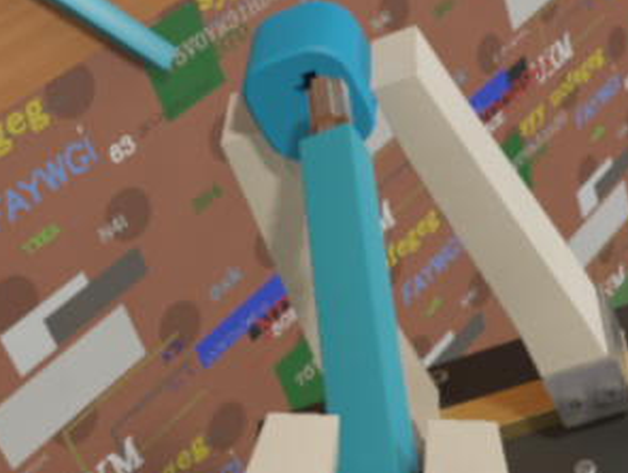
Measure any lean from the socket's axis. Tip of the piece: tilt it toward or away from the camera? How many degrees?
Away, 12.0°
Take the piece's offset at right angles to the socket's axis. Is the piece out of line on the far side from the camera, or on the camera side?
On the camera side, 3.7 mm.
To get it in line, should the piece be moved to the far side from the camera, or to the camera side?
To the far side from the camera, 3.7 mm.
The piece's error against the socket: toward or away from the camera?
Toward
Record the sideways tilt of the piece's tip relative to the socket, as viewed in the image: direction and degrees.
Left, 9.1°
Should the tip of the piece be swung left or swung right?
It should be swung right.
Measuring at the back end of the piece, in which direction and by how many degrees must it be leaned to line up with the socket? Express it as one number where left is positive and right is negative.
+9.1°
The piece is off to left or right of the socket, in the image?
Right
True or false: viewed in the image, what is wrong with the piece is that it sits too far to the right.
True
